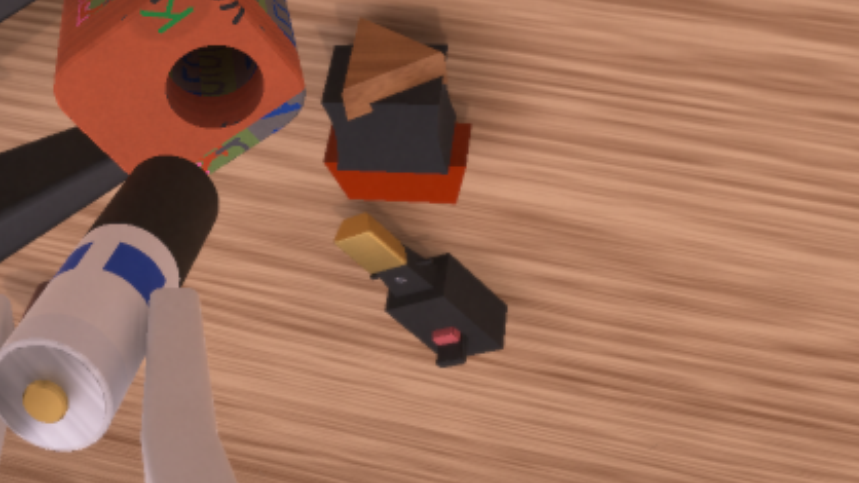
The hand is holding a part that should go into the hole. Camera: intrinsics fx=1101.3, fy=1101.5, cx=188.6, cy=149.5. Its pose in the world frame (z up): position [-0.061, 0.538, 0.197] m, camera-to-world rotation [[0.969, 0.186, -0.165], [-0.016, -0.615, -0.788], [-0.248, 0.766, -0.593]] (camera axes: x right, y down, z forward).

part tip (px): (172, 198)
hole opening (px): (214, 87)
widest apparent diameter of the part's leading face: 97 px
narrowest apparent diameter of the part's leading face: 84 px
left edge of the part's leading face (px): (126, 196)
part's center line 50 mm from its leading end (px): (47, 398)
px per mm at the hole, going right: 5.9
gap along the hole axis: 31.5 mm
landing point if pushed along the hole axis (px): (168, 83)
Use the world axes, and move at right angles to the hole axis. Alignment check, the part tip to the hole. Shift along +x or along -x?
+x
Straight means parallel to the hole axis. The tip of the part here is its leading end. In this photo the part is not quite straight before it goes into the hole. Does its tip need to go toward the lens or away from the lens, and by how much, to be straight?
Toward the lens, 14°
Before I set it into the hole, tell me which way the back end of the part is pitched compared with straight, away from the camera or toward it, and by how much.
Toward the camera by 14°
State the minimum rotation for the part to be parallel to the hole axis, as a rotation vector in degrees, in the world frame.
[11, 16, -8]
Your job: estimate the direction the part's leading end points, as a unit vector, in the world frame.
[0.03, -0.47, -0.88]
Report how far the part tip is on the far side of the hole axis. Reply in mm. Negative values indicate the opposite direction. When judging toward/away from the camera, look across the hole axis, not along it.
-1.5
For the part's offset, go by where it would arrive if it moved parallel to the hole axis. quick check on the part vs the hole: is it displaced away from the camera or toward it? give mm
toward the camera, 1.5 mm
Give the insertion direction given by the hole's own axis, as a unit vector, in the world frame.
[-0.28, -0.28, -0.92]
